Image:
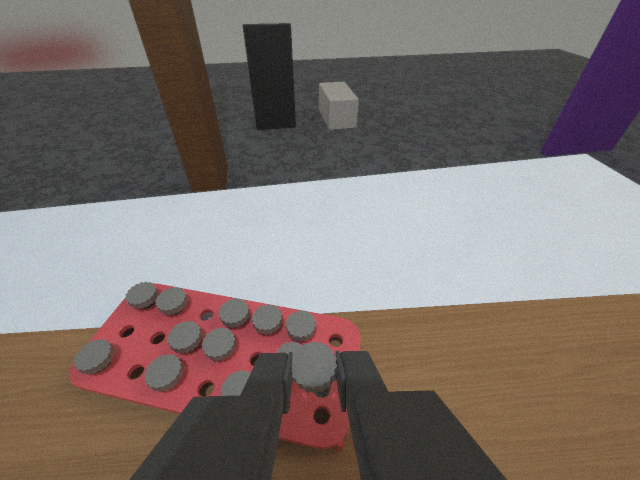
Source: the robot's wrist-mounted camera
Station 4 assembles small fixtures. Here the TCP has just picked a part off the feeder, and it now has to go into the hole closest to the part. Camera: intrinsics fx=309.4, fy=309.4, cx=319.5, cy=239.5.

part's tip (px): (322, 389)
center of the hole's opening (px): (321, 414)
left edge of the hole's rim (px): (313, 414)
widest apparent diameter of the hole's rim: 18 px
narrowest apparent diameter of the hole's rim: 16 px
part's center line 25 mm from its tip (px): (313, 365)
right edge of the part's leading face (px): (330, 389)
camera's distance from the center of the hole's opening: 19.1 cm
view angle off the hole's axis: 17 degrees
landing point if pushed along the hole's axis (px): (321, 415)
